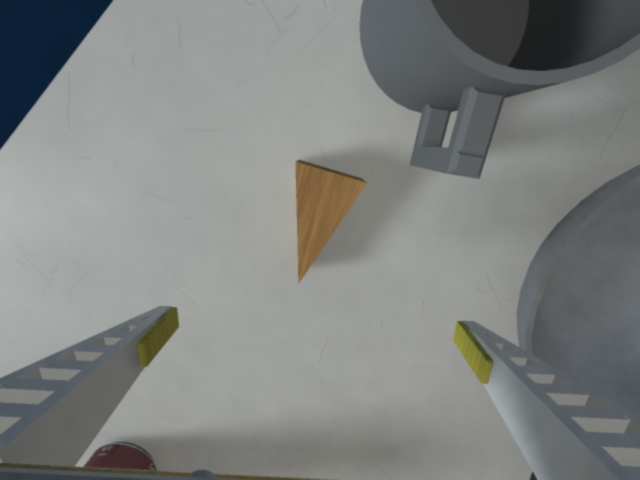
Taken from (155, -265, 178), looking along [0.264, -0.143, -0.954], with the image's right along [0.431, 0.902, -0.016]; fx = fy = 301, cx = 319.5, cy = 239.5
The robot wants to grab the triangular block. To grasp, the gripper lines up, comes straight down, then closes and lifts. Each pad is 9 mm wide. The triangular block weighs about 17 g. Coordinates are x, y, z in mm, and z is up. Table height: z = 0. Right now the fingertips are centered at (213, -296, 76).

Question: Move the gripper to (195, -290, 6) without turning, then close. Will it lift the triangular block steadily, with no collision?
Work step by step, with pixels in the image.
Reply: Open fingertips: (226, 223) and (406, 232)
Their height above the table: 6 mm
Way in: clear.
The fingers overlap it by 17 mm from their tips.
Width at the pads: 19 mm
Once gripped, the pads press on it about 15° from head-on.
Weight: about 17 g
Center of mass: (320, 208), 13 mm horizontally from the middle of where it's gripped
The pads can hold that.
Answer: Yes.
